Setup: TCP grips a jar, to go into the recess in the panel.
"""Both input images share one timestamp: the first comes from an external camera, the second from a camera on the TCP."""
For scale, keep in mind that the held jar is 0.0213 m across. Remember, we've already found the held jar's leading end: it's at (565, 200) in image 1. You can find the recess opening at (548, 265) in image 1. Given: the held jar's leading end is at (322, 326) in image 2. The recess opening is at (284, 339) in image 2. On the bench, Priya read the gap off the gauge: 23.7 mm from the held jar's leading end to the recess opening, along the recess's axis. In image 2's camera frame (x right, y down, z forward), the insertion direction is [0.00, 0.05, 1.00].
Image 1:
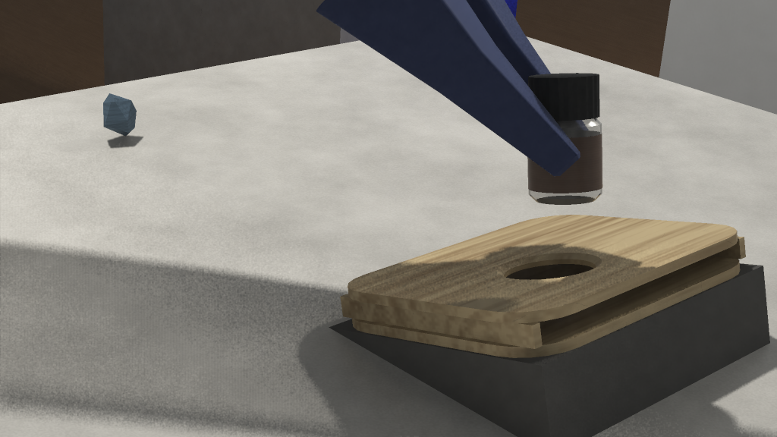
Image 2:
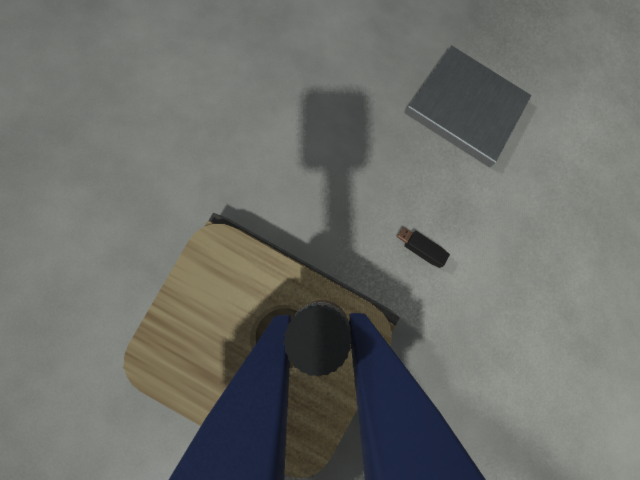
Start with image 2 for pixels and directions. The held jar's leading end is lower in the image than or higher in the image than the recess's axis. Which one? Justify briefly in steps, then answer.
Leading end at (322, 326), recess at (284, 339)
Gap along the axis ≈ 23.7 mm
Pushed straight in, it lands at (321, 316)
Its miss has a component of 23.2 px up in the image
Scale that way ≈ 2.16 px/mm
Offset = 23.2 / 2.16 = 10.7 mm
Answer: higher
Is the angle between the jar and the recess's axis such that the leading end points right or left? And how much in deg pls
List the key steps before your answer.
Leading end at (322, 326)
30 mm back along its center line: (318, 338)
If it were straight, that would be at (323, 345)
The difference has a component of 4.8 px left
At about 3.18 px/mm, that's 4.8 / 3.18 = 1.5 mm
Its back end leans asin(1.5 / 30) = 3° that way, so its leading end points right
Answer: 3 deg right
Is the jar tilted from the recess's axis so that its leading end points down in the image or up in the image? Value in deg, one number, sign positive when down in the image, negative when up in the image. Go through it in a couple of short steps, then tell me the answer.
Leading end at (322, 326)
30 mm back along its center line: (318, 338)
If it were straight, that would be at (323, 345)
The difference has a component of 7.6 px up in the image
At about 3.22 px/mm, that's 7.6 / 3.22 = 2.4 mm
Its back end leans asin(2.4 / 30) = 5° that way, so its leading end points down in the image
Answer: 5
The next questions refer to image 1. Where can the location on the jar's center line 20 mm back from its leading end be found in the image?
(564, 131)
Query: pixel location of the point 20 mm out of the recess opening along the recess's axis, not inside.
(542, 202)
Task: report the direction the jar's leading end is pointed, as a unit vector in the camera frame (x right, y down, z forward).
[0.04, 0.99, 0.17]
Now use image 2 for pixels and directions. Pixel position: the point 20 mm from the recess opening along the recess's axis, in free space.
(279, 351)
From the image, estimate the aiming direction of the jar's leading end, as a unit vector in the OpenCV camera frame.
[0.05, 0.13, 0.99]
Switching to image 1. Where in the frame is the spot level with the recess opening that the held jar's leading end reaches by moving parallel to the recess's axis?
(573, 278)
